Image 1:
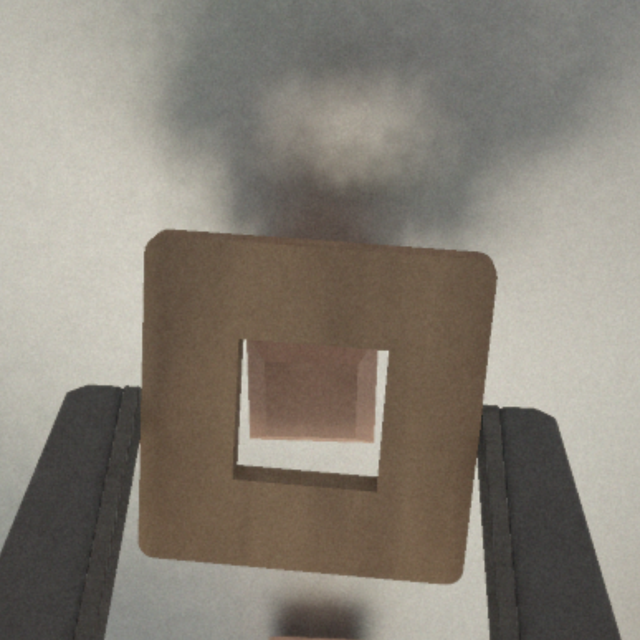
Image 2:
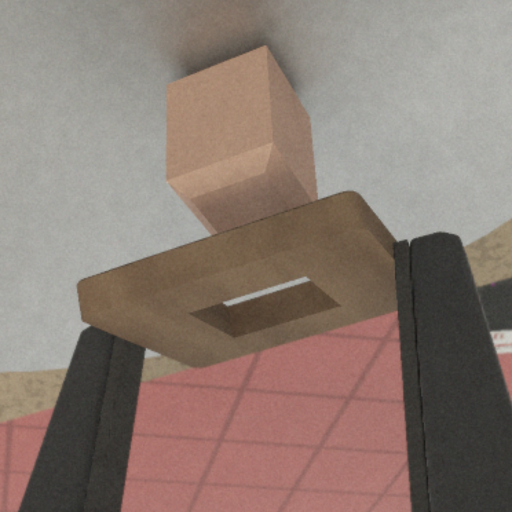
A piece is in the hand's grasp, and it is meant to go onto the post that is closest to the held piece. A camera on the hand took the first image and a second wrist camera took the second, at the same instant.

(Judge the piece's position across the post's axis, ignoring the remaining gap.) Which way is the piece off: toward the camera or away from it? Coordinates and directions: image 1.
Toward the camera, 4 mm.

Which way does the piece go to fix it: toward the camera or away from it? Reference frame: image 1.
Away from the camera, 4 mm.

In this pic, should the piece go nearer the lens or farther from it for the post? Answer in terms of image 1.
Farther

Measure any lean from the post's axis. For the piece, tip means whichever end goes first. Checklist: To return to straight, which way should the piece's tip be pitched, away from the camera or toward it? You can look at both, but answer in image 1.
The tip should be pitched 18° toward the camera.

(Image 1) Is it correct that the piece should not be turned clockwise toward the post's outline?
Yes

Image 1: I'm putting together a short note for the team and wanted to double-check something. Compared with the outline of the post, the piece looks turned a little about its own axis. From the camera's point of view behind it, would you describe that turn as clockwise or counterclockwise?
Clockwise

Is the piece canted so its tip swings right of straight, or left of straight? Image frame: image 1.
Right

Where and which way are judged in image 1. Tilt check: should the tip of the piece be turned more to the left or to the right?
left

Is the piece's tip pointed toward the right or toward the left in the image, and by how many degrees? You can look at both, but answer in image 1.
Toward the right, 3°
